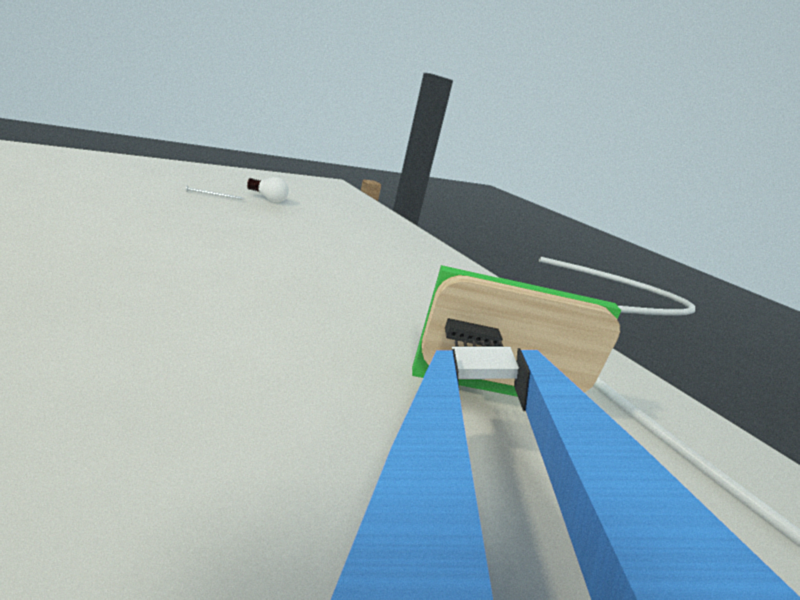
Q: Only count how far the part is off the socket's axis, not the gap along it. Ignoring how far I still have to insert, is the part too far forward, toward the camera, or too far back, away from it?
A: It's too far forward.
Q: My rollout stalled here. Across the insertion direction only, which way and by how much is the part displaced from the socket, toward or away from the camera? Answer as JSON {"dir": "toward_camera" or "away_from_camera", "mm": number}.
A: {"dir": "toward_camera", "mm": 0.8}
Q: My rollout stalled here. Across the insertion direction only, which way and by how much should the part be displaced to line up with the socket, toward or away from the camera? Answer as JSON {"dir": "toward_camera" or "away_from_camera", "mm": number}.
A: {"dir": "away_from_camera", "mm": 0.8}
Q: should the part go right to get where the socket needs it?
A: no
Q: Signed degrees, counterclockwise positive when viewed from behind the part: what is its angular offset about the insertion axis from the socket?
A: +14
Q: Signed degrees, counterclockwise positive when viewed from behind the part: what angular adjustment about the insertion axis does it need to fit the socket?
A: -14
